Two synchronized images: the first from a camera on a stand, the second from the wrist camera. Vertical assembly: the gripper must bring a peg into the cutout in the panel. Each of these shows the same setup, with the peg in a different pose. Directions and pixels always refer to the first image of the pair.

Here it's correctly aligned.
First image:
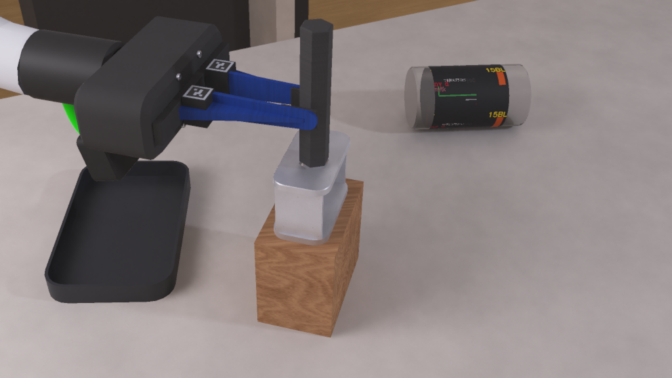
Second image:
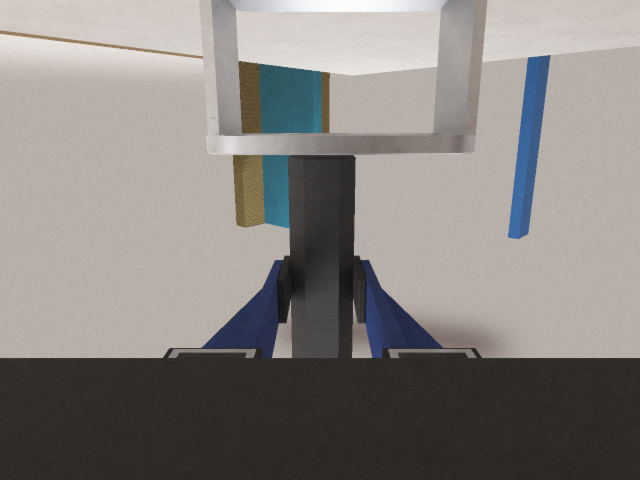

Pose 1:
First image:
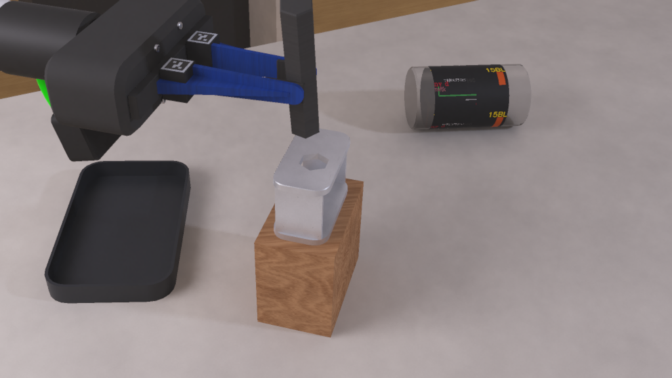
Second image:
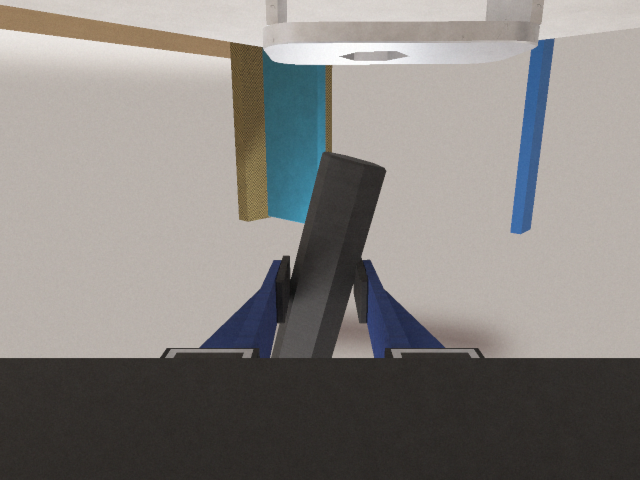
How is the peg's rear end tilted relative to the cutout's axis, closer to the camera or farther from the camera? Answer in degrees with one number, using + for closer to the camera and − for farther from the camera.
14

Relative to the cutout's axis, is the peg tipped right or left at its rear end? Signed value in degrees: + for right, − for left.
-3

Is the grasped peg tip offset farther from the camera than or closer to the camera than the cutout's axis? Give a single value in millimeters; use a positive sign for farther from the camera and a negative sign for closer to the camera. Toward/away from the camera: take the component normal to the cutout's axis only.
-4.3
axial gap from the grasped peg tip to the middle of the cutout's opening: 30.5 mm

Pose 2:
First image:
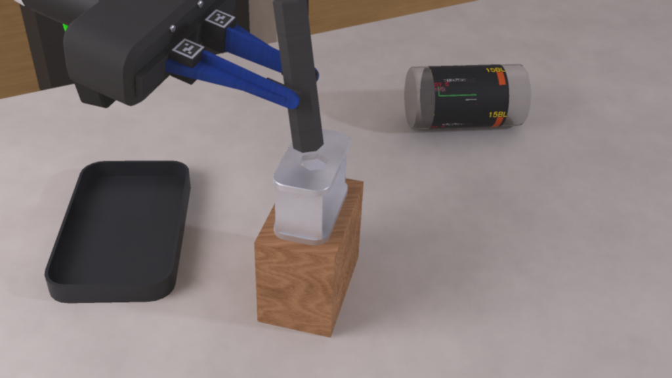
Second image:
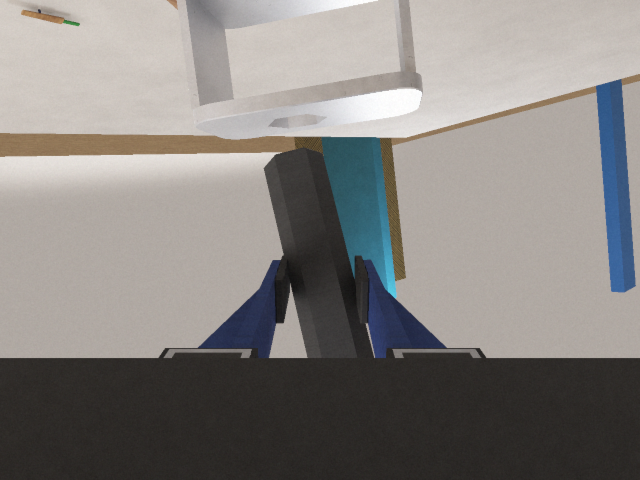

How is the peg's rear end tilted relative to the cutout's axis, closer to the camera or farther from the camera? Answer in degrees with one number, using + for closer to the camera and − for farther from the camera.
-12

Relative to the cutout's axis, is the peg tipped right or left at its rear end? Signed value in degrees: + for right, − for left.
-8

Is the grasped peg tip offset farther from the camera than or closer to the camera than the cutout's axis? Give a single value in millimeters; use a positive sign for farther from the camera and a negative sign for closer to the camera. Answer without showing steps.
-1.6
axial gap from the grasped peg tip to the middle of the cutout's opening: 13.1 mm

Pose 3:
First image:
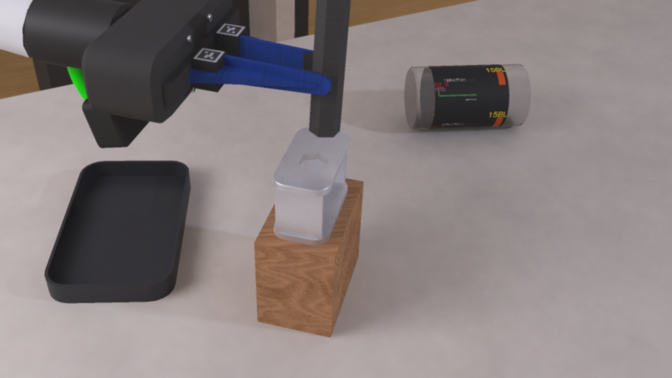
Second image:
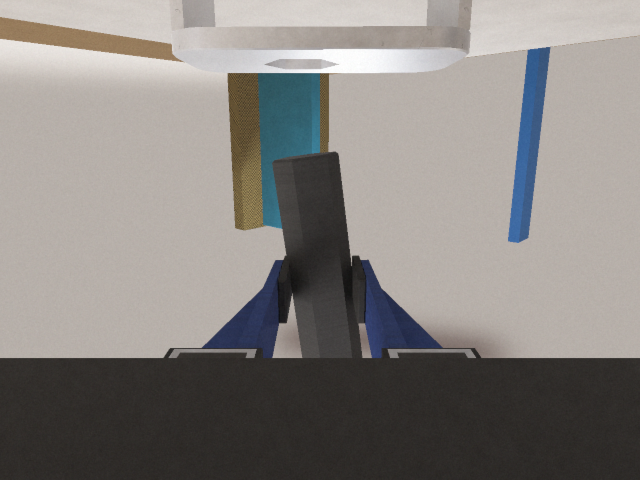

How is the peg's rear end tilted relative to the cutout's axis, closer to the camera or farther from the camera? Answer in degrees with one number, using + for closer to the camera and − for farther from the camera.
-7

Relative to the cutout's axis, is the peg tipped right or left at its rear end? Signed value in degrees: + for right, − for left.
2

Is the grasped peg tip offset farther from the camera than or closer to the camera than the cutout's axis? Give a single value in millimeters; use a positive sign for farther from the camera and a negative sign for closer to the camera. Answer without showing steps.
-1.3
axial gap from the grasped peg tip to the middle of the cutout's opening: 25.8 mm
